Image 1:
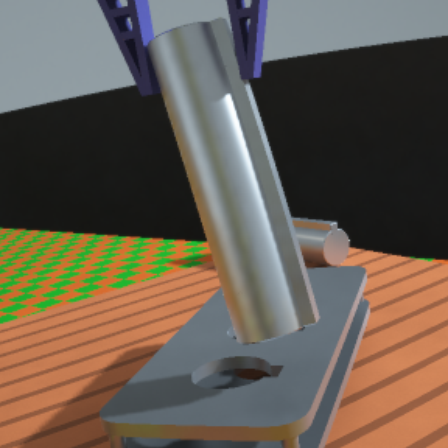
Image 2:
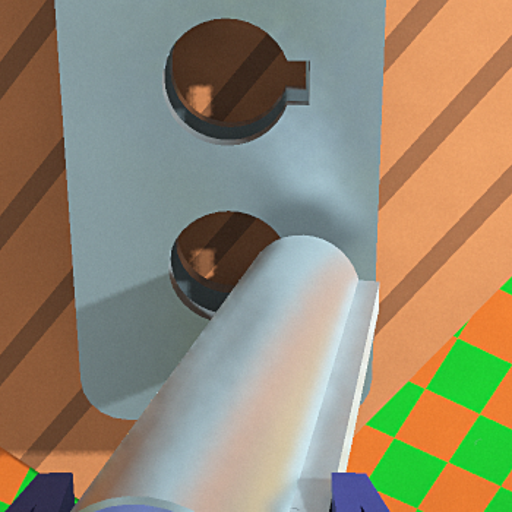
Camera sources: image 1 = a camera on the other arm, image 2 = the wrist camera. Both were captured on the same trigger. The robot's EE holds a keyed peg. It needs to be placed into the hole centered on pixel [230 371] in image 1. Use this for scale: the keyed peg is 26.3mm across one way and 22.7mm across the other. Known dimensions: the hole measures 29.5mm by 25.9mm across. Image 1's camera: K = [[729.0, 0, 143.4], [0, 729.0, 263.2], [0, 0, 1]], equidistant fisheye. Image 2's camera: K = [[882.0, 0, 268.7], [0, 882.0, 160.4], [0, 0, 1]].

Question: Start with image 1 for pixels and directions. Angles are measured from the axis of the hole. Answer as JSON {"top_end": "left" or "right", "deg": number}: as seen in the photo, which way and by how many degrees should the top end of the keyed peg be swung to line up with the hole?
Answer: {"top_end": "right", "deg": 8}

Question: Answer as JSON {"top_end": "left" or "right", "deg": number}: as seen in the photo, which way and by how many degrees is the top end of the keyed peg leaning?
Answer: {"top_end": "left", "deg": 8}

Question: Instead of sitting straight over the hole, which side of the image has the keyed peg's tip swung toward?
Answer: Right

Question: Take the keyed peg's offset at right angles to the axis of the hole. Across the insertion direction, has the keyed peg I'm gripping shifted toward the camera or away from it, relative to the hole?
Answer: It has shifted toward the camera.

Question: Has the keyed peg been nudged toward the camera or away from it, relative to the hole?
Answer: Toward it

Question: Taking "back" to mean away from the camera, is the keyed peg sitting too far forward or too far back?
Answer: too far forward

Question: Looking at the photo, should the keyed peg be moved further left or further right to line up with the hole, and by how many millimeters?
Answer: Further left, 14.8 mm

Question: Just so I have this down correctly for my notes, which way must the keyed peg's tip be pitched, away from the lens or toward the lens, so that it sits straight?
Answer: Away
